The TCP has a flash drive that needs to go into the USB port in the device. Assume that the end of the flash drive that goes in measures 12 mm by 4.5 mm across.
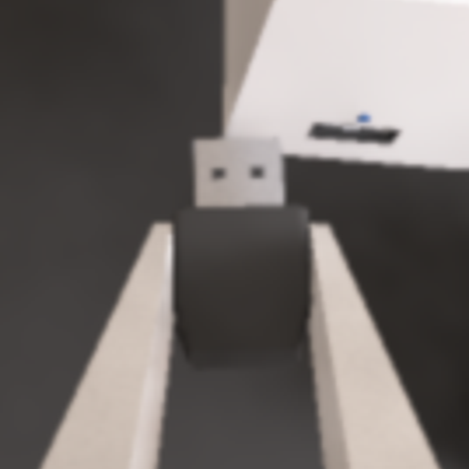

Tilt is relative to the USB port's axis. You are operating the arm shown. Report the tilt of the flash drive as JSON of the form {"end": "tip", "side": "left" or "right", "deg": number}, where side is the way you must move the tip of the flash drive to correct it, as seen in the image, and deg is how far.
{"end": "tip", "side": "right", "deg": 2}

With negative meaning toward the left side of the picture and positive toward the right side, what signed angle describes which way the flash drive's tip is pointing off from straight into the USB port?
-2°

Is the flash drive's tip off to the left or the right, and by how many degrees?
The left, 2°

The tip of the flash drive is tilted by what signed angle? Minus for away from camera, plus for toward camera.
-5°

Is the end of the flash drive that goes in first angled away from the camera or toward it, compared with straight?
away

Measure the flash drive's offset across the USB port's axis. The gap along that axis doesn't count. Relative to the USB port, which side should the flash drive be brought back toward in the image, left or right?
Right

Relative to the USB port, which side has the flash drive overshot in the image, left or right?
Left

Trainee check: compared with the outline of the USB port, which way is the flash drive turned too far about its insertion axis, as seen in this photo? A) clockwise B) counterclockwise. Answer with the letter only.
B

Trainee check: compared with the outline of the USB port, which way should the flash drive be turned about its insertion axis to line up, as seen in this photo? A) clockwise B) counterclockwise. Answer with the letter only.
A

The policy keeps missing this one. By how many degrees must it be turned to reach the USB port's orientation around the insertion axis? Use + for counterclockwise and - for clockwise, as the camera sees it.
-10°
